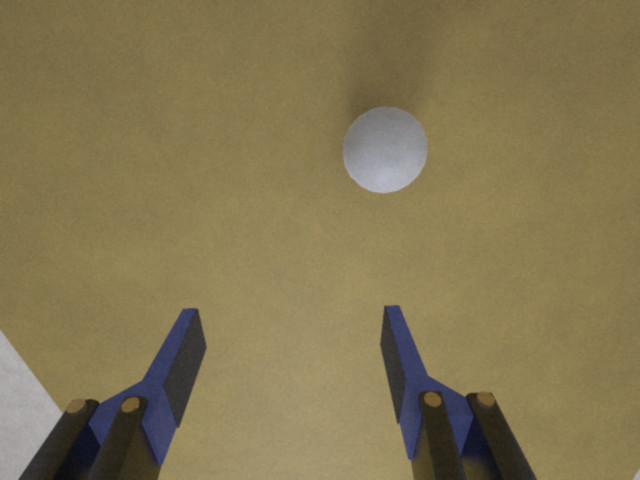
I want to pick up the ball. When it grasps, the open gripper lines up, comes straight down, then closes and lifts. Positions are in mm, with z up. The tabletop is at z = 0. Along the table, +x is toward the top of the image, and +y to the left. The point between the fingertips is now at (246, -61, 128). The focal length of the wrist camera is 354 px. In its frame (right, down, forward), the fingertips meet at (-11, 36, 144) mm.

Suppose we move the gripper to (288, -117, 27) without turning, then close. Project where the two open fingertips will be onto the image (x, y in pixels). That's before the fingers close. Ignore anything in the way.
(331, 155) and (452, 154)

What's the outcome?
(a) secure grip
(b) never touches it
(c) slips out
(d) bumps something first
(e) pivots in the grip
a

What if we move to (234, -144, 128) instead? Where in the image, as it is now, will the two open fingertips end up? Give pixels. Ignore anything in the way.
(402, 347) and (572, 344)

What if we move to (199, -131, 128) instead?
(367, 400) and (519, 398)

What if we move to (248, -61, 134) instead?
(197, 334) and (385, 331)

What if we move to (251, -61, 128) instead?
(200, 318) and (383, 315)
